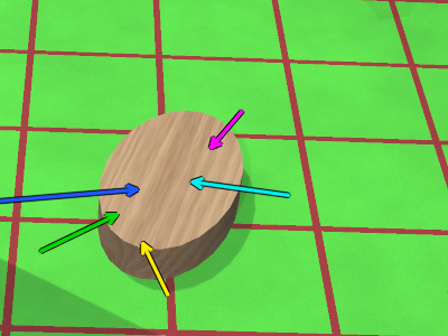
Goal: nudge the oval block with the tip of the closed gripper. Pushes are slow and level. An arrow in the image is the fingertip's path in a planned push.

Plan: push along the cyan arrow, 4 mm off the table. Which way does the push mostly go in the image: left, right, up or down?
left

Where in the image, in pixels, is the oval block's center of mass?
[171, 190]

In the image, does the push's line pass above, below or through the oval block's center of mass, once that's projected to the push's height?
Above it

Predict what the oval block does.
It slides, and turns counterclockwise by about 30° (seen from above).
